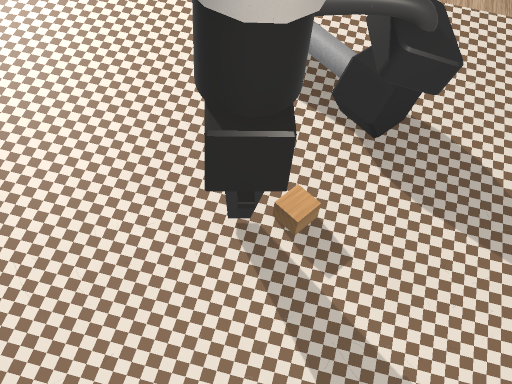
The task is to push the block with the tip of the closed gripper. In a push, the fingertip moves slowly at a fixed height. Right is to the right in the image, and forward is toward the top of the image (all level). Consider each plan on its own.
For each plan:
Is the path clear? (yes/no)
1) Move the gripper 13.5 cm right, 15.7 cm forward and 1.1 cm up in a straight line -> no
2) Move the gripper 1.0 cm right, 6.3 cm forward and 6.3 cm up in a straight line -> yes
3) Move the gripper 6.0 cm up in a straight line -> yes
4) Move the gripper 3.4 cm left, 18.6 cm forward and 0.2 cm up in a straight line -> yes
